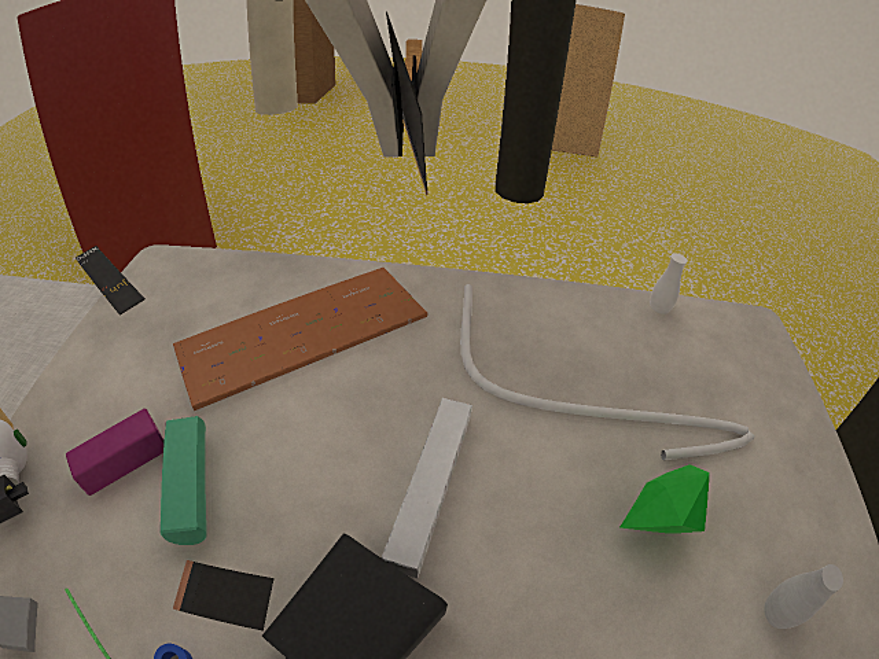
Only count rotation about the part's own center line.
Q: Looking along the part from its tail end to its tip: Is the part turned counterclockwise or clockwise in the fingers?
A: counterclockwise
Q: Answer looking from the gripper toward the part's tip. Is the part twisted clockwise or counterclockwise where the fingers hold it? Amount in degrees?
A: counterclockwise, 16°
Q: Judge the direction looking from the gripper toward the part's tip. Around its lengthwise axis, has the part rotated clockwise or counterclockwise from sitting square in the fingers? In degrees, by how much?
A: counterclockwise, 16°
